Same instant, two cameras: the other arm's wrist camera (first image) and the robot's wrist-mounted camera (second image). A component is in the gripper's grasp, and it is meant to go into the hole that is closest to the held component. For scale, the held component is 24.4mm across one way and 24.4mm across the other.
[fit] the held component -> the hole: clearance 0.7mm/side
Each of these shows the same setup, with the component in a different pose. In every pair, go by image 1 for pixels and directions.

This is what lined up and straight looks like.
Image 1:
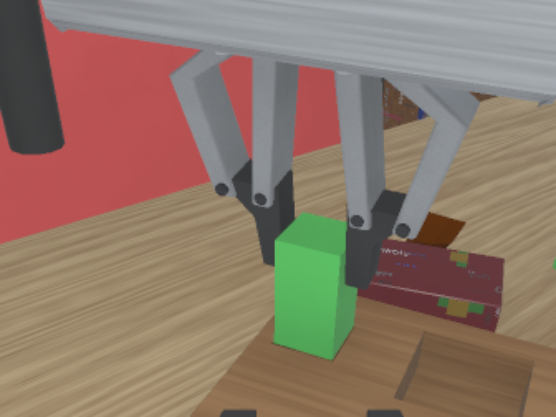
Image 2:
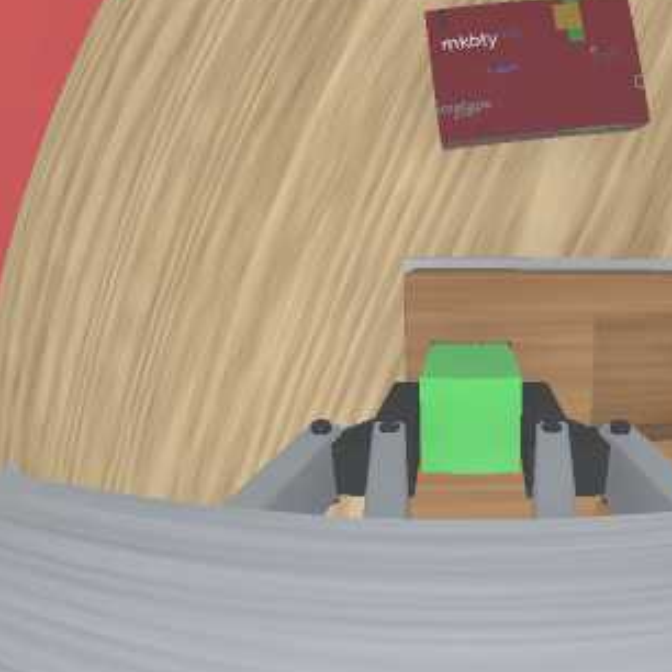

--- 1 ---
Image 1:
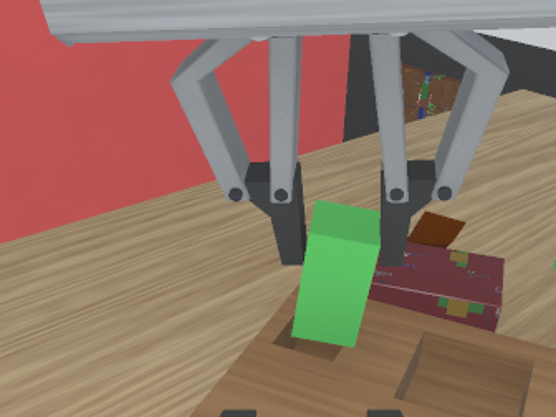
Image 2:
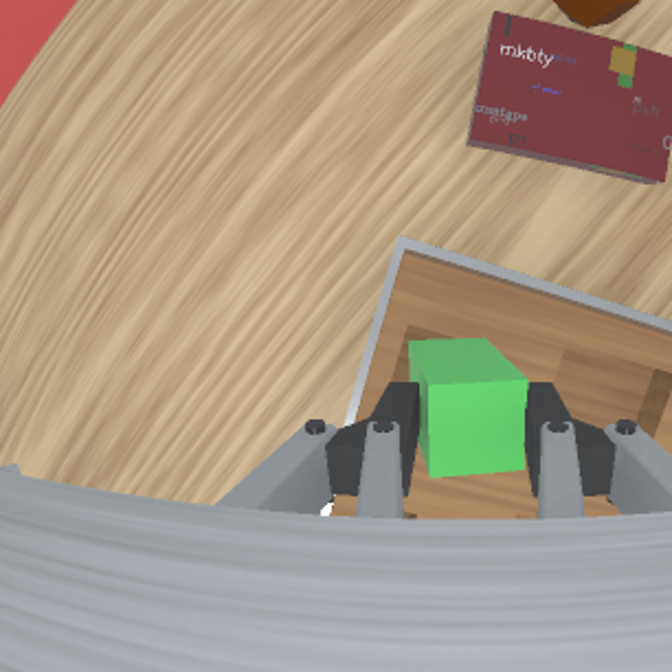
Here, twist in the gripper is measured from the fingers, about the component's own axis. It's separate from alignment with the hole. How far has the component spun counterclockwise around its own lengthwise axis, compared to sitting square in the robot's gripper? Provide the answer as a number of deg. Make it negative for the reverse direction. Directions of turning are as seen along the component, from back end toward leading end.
-0.4
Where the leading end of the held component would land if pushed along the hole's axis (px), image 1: (324, 335)

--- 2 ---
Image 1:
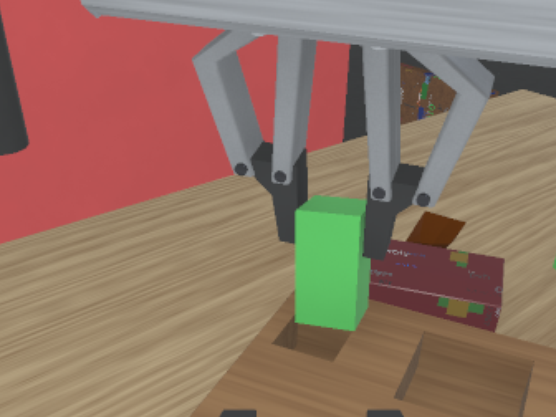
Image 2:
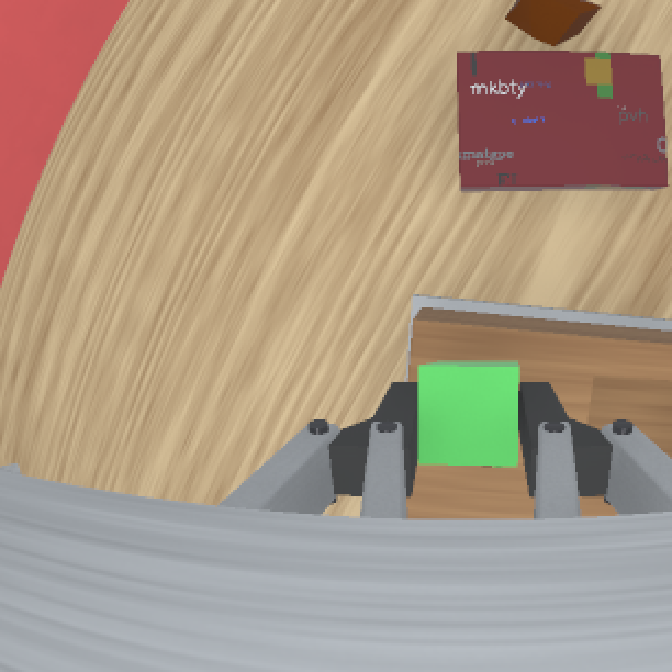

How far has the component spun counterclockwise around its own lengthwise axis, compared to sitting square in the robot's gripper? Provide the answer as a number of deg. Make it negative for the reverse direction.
-0.4
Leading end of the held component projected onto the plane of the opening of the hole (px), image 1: (332, 321)

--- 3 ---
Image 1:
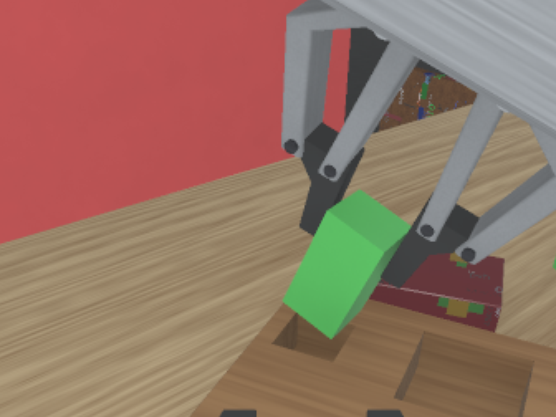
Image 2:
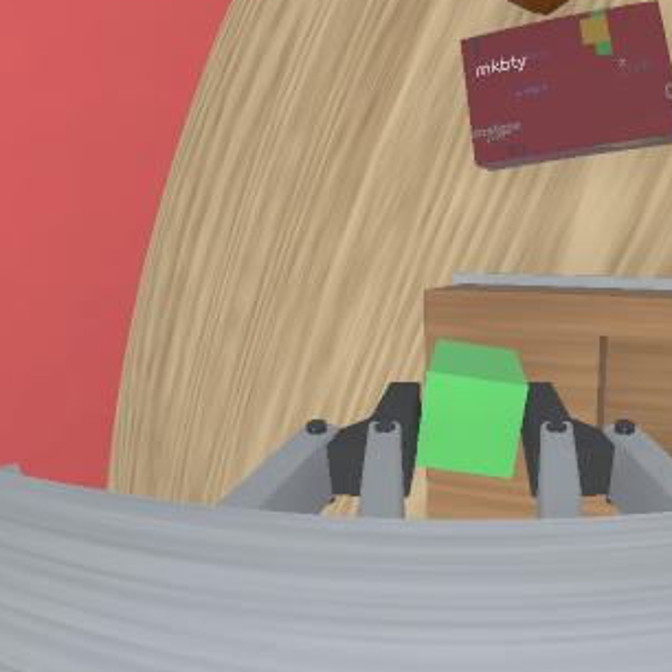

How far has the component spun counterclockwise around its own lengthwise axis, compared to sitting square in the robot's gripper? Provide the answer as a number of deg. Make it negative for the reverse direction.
-8.6
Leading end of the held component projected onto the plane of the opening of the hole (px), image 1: (321, 326)
